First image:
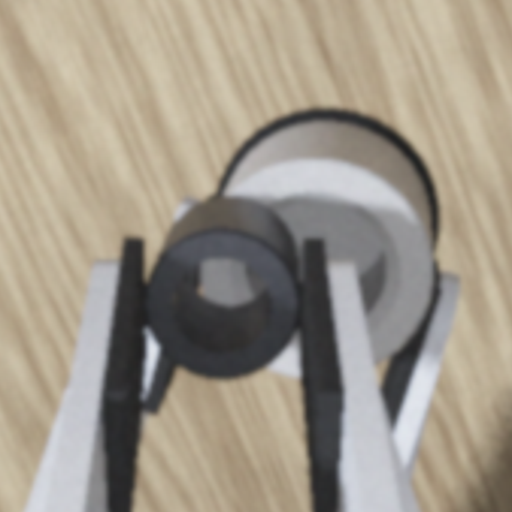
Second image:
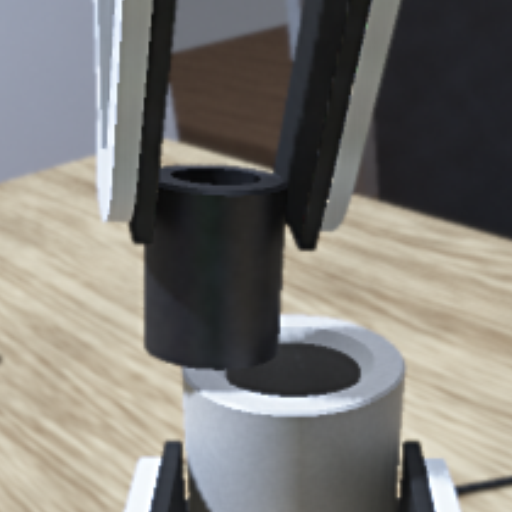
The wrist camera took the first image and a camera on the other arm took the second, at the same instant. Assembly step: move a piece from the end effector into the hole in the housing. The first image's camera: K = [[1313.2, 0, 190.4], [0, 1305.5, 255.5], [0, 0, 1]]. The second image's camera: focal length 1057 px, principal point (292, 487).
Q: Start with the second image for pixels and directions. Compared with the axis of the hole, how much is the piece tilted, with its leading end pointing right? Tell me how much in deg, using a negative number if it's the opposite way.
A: -3

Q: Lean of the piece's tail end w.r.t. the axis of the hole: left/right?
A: Right

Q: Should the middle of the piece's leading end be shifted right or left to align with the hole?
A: Right

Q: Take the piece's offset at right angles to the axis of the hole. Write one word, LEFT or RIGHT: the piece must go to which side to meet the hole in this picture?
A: RIGHT

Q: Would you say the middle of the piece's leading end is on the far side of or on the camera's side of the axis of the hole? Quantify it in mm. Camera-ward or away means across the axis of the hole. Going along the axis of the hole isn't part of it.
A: 1 mm to the camera's side

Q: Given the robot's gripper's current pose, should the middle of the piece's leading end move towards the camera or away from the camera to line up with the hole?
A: Away

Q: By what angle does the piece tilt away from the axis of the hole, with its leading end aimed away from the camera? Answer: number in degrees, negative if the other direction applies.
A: -6

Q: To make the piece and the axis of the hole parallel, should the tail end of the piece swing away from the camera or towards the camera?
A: Towards
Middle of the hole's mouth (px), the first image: (314, 273)
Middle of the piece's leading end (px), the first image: (229, 263)
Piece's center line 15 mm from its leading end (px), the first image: (224, 294)
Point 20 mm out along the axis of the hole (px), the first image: (303, 331)
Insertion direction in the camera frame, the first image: [0.15, -0.29, 0.94]
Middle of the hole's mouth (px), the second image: (293, 359)
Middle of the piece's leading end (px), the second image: (211, 346)
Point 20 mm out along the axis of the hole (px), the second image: (294, 199)
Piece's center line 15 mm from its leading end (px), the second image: (214, 222)
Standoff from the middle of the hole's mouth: 2 mm
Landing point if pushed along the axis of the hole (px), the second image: (212, 363)
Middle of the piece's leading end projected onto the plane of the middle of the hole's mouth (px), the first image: (232, 257)
